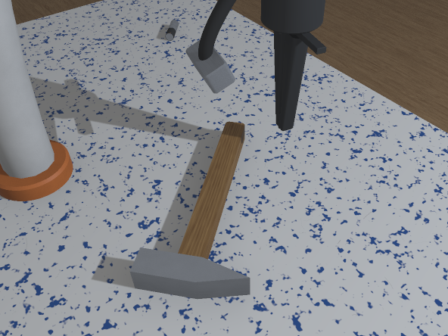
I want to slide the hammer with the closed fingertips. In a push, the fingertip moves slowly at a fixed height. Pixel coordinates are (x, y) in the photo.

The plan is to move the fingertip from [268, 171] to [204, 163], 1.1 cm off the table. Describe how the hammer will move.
It slides, and turns counterclockwise by about 15° (seen from above).
